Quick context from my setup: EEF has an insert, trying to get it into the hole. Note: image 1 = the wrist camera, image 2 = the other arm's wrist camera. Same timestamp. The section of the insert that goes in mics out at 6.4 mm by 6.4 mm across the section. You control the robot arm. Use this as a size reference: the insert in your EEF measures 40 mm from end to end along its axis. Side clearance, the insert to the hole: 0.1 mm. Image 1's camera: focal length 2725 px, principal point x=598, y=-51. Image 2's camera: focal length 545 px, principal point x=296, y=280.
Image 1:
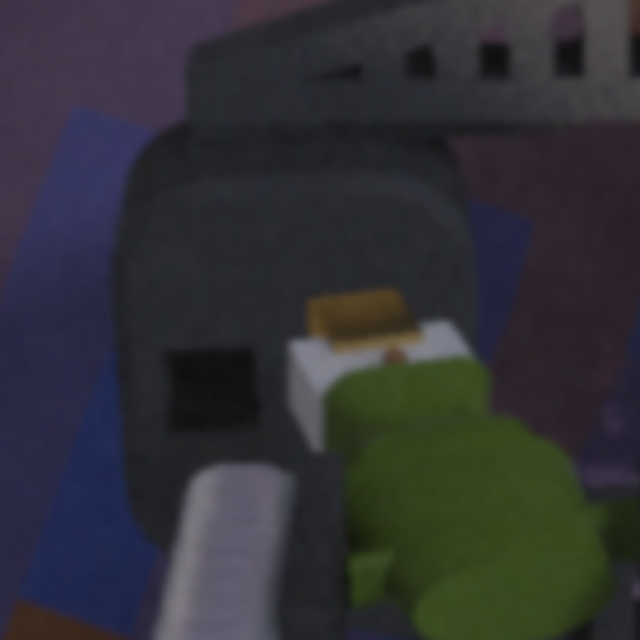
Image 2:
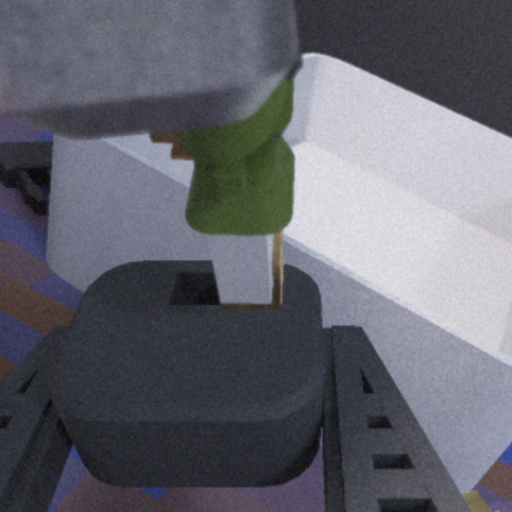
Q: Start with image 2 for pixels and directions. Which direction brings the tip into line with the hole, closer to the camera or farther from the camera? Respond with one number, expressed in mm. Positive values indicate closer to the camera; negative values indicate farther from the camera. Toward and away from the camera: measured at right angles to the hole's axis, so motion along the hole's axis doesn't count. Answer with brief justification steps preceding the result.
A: Image 2: tip at x=253, y=285, hole at x=199, y=287
Image 1: tip at x=351, y=333, hole at x=211, y=390
Let g be the gap along the axis, d the offset away from image 2's camera, and s the offset to the right in image 2
s ≈ 6.6 mm
In image 2 it looks -0.7 mm out along the axis: 0.75 g + 0.66 d - 0.04 s = -0.7
In image 1 it looks 9.7 mm across the axis (right is positive): -0.95 d - 0.3 s = 9.7
Solving: g = 10.2 mm, d = -12.3 mm
Answer: -12.3
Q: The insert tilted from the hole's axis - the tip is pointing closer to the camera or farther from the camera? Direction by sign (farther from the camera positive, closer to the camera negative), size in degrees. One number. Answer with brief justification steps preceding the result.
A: If it were straight, the insert would be seen about 48° from end-on
It's seen about 35° from end-on
Its rear end leans 48 - 35 = 13° closer to the camera, so its tip points farther from the camera
Answer: +13
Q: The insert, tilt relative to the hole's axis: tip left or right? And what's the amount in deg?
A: 2° right
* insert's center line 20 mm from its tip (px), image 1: x=425, y=453
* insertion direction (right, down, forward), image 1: [-0.10, -0.28, 0.95]
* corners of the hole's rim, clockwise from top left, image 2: x=178, y=271, x=226, y=271, x=221, y=304, x=170, y=304
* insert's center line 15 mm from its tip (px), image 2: x=242, y=186
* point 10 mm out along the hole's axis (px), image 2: x=189, y=228
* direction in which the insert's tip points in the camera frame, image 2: [0.00, 0.58, 0.81]
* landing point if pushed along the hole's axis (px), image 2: x=258, y=347
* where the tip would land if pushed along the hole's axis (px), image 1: x=349, y=278
